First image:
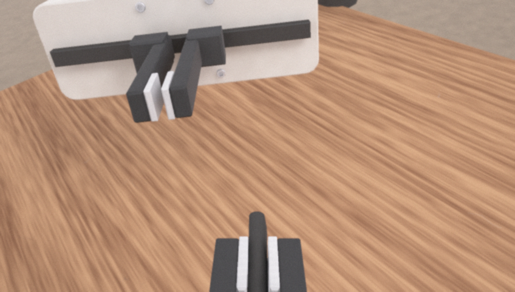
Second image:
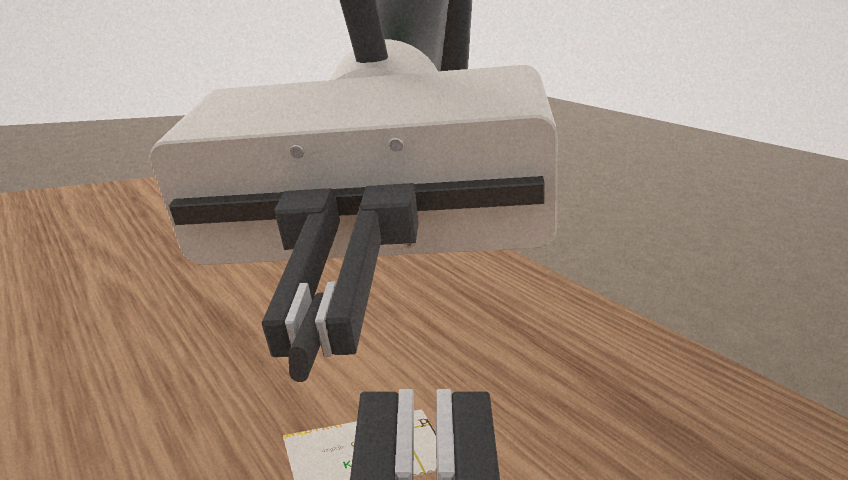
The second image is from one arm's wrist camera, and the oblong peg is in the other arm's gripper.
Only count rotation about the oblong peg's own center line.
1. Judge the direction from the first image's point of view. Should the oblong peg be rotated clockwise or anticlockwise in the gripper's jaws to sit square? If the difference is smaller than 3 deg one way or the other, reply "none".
Clockwise
